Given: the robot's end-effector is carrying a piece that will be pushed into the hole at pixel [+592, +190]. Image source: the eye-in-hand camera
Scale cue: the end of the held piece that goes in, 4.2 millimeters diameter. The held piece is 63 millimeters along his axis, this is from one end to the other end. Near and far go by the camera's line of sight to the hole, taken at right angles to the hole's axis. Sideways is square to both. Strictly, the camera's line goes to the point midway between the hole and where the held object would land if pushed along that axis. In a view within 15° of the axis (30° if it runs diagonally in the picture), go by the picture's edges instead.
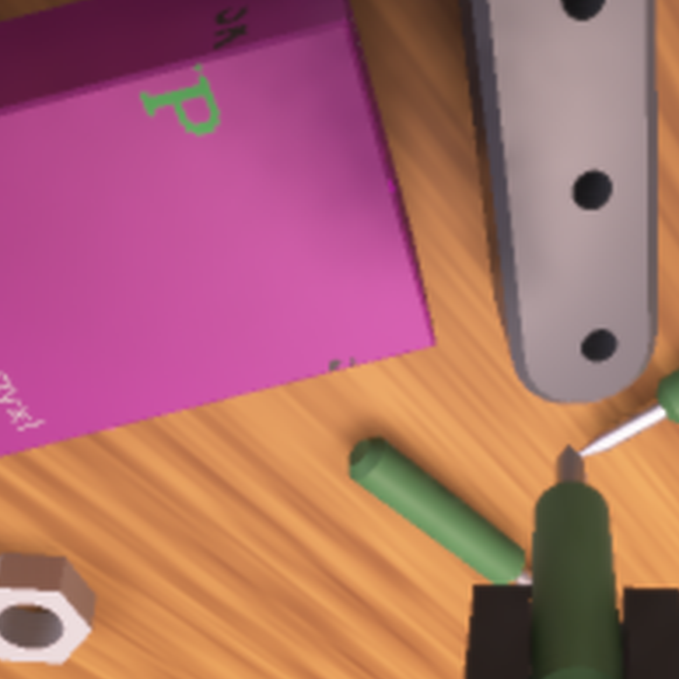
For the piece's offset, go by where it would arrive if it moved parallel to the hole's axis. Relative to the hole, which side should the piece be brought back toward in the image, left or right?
Right

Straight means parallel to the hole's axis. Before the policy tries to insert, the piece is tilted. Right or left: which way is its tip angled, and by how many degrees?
Right, 5.3 degrees

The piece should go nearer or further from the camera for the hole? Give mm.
Nearer, 19.4 mm.

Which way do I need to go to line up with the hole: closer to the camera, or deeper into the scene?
Closer to the camera.

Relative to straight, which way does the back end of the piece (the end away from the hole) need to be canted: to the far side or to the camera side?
Far side

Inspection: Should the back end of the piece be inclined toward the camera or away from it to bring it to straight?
The back end should be inclined 15.3° away from the camera.

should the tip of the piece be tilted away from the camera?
no
